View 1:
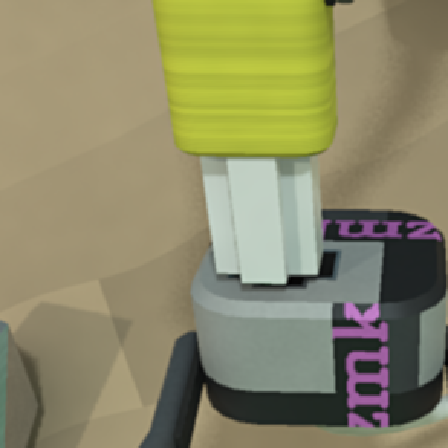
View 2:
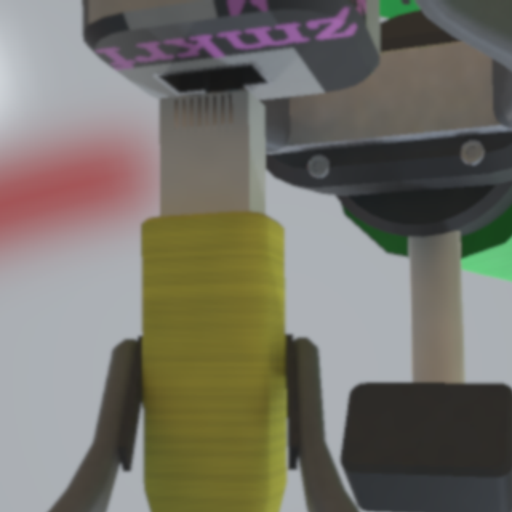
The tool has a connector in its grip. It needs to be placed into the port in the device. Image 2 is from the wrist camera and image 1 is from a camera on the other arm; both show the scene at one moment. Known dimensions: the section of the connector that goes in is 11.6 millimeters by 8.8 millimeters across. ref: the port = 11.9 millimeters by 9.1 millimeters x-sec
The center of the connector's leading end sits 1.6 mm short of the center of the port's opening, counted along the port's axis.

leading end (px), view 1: (271, 262)
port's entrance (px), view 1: (286, 263)
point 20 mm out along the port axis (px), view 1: (273, 98)
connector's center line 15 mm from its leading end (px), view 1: (259, 137)
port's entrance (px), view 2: (213, 79)
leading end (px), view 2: (212, 101)
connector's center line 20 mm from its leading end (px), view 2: (214, 262)
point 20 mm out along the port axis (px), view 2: (216, 245)
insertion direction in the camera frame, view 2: [-0.01, -1.00, -0.01]
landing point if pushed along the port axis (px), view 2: (212, 87)
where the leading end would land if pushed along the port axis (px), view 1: (272, 274)
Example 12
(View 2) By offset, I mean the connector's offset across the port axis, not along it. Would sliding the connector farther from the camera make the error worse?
Yes
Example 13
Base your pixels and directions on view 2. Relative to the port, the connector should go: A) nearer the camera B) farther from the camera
A
